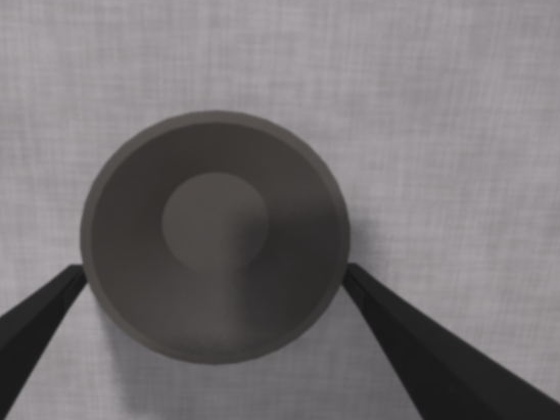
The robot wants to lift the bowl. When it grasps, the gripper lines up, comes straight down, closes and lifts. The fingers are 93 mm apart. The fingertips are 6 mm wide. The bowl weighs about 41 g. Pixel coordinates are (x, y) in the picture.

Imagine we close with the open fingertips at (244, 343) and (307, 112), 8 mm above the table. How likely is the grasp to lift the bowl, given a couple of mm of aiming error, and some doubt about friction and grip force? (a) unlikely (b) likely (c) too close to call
c
